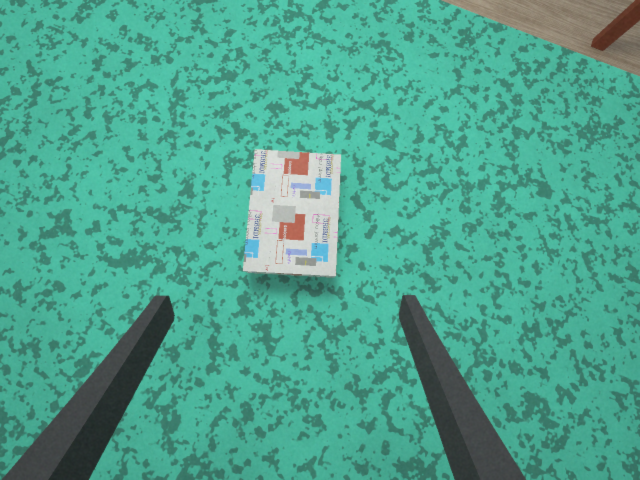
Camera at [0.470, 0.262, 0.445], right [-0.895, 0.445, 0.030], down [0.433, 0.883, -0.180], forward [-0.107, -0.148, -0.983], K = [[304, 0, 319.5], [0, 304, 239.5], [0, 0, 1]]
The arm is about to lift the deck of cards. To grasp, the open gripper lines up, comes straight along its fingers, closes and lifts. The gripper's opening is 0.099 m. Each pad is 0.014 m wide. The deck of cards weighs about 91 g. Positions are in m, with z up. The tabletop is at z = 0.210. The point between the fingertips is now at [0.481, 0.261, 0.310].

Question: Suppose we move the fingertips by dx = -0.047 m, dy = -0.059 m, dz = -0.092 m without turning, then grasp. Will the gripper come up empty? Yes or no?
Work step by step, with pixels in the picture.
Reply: Open fingertips: [254, 203] and [381, 204]
Their height above the table: 0.008 m
Way in: a finger hits the deck of cards at [247, 220].
Answer: Yes
